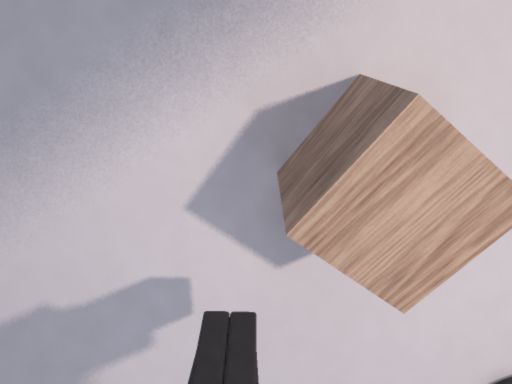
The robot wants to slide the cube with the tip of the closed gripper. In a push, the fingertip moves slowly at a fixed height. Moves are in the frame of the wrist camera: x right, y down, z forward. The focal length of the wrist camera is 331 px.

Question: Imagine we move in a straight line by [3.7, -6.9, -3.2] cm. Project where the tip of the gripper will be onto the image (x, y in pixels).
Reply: [345, 146]

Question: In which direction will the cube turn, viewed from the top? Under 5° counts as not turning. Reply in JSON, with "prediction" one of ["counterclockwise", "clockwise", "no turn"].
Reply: {"prediction": "clockwise"}
